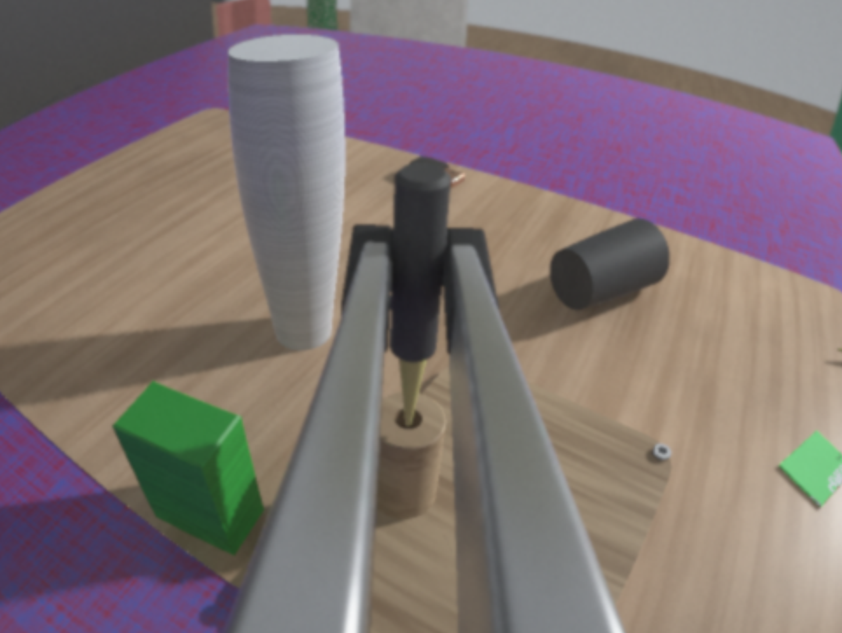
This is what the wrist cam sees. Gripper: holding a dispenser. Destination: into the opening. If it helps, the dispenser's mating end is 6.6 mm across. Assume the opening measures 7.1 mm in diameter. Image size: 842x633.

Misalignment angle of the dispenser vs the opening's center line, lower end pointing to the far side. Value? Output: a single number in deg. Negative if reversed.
0

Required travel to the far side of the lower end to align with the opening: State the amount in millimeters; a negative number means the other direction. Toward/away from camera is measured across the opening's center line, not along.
4.3
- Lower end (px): (408, 423)
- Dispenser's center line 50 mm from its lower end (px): (419, 242)
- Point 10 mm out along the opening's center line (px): (410, 390)
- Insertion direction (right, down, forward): [-0.02, 0.80, 0.60]
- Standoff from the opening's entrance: 3.1 mm
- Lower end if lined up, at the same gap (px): (408, 410)
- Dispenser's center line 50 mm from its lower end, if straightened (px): (419, 242)
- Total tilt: 0 degrees
